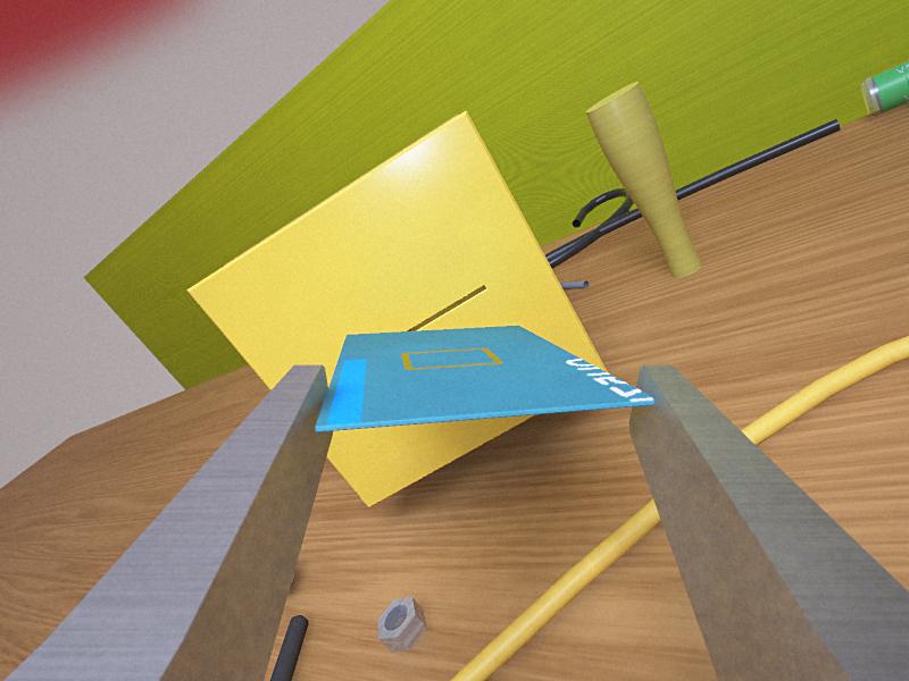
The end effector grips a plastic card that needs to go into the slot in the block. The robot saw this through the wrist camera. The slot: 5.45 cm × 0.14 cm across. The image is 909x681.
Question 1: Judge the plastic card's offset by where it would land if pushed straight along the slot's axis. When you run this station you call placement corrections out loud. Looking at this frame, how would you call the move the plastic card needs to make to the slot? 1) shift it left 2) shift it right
1

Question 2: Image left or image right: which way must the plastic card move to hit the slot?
Image left

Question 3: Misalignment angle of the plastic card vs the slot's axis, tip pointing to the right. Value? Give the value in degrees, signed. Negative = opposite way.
-5

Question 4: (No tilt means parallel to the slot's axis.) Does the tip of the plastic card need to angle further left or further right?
Further right

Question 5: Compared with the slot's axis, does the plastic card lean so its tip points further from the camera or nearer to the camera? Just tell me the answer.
further

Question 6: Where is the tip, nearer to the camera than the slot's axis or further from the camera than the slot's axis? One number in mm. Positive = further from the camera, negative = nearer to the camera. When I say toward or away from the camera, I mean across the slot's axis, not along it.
-2

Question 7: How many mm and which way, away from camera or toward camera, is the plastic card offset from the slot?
2 mm toward the camera.

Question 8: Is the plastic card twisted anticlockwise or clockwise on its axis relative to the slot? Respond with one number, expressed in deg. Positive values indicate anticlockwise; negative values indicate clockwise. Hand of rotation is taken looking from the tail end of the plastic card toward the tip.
-30

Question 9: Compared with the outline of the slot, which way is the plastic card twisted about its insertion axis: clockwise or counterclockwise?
It's twisted clockwise.

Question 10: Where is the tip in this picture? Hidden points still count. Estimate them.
(434, 331)

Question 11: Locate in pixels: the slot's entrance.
(414, 329)

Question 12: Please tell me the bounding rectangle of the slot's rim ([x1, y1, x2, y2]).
[346, 286, 484, 371]

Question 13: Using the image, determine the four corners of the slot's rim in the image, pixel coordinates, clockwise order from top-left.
(346, 367), (482, 286), (484, 290), (348, 371)

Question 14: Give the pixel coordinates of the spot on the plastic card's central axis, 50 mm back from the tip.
(459, 365)

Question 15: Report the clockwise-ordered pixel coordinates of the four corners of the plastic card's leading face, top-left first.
(351, 334), (514, 325), (514, 328), (351, 337)

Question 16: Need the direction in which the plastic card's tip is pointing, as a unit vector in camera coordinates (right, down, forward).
[-0.16, -0.17, 0.97]

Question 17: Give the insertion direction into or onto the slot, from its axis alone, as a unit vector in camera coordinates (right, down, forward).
[-0.08, -0.35, 0.93]

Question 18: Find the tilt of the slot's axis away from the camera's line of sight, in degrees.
19 degrees

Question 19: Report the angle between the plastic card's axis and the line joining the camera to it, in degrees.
11 degrees

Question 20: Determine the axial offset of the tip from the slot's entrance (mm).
9 mm

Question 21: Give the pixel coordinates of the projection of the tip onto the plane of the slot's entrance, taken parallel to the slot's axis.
(434, 322)

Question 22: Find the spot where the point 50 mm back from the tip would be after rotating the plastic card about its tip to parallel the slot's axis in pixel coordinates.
(441, 405)
